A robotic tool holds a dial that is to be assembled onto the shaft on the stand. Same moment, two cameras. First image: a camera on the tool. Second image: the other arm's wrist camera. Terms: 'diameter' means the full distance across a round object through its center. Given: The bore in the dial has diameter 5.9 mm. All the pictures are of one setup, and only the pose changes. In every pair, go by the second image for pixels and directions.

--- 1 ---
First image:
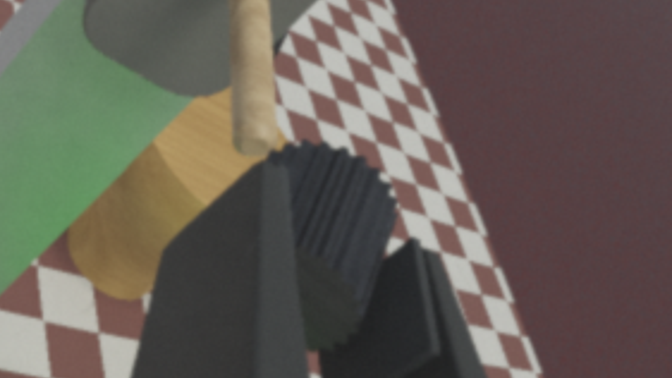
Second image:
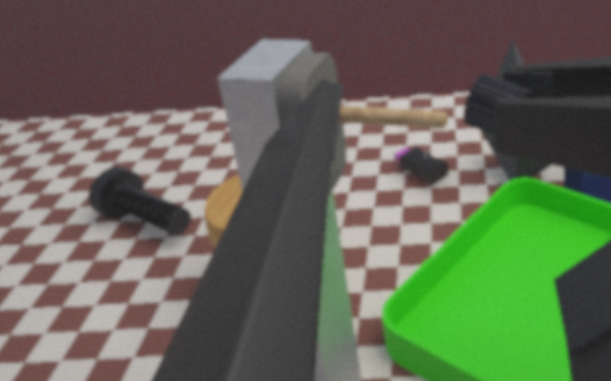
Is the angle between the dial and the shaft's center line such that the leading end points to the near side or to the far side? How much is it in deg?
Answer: far side, 11°

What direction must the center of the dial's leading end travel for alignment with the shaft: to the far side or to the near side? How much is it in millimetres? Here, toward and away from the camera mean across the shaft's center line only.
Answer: near side, 3.3 mm

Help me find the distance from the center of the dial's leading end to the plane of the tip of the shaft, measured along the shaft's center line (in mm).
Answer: 8.5 mm

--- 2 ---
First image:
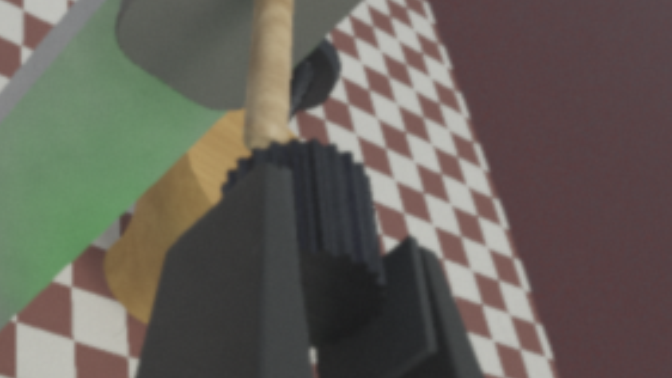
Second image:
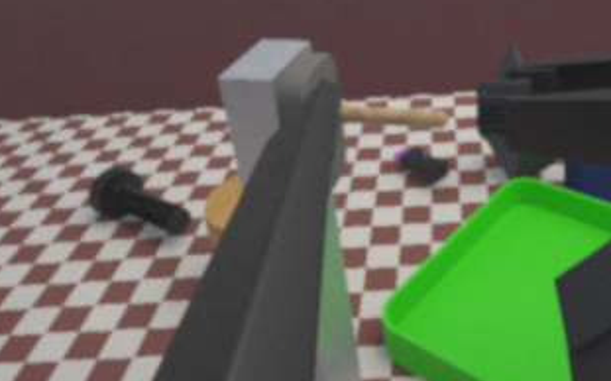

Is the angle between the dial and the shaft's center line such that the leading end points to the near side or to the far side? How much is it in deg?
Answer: near side, 5°

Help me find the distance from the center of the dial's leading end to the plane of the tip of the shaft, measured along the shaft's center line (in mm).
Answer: 10.0 mm

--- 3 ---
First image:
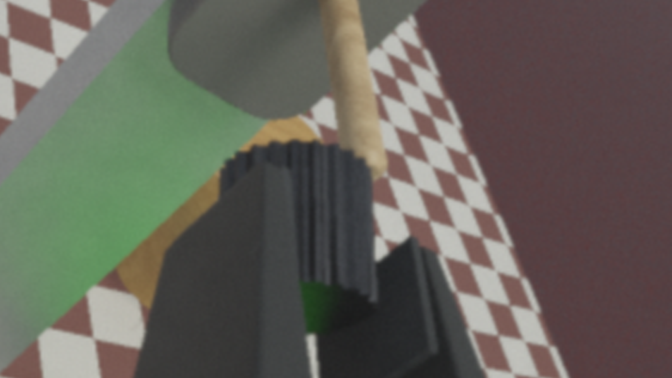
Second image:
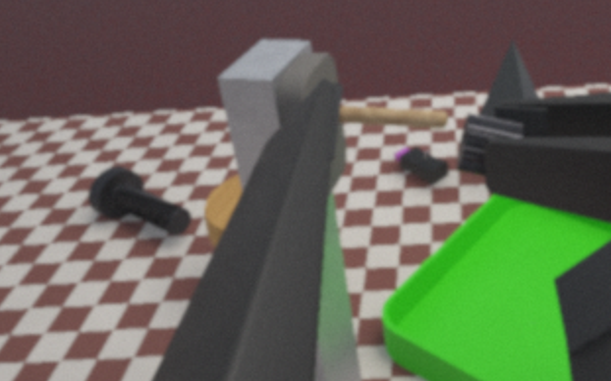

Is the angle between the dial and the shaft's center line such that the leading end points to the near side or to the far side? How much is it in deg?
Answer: near side, 16°

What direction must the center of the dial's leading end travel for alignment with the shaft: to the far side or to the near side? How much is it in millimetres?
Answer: far side, 10.0 mm

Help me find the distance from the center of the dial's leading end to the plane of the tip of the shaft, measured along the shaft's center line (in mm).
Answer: 7.3 mm

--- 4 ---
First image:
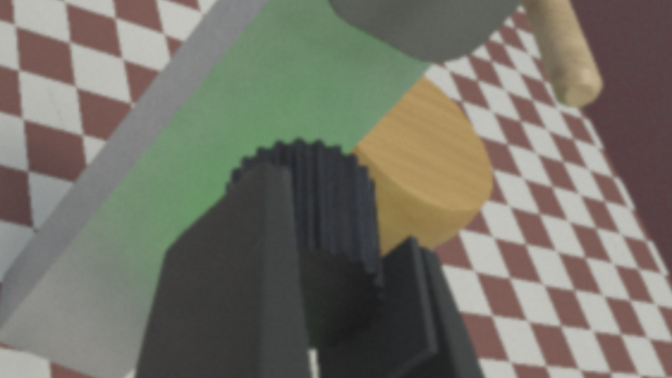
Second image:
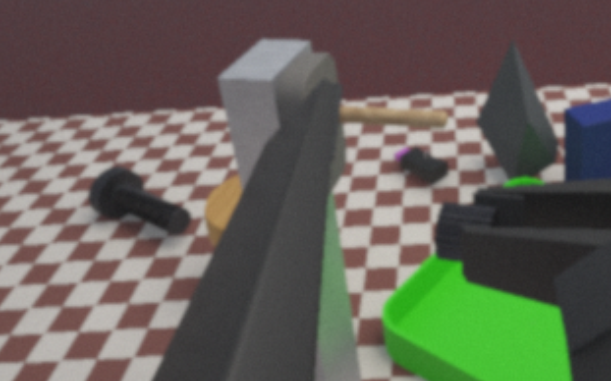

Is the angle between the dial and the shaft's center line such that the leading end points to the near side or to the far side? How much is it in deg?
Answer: far side, 2°

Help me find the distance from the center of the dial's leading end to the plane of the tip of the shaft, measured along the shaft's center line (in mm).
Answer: 0.6 mm

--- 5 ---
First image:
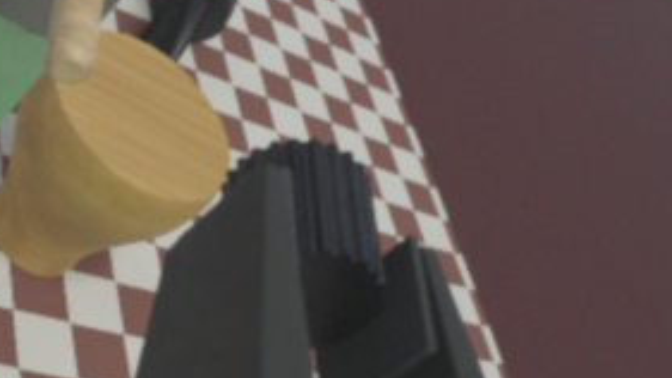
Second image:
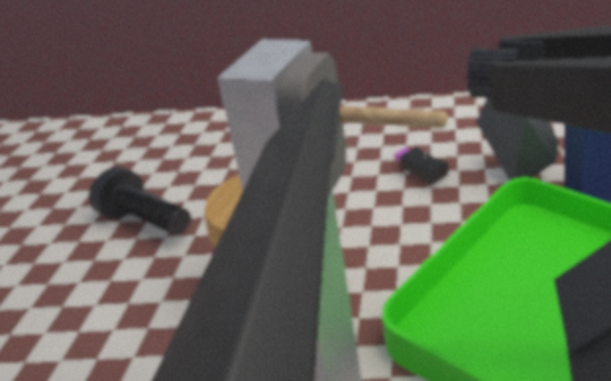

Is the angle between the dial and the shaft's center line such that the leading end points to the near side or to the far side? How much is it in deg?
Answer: 0°

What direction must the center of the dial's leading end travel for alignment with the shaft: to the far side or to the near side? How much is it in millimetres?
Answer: near side, 25.0 mm

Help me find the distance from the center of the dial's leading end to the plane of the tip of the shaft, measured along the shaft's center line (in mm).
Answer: 2.8 mm
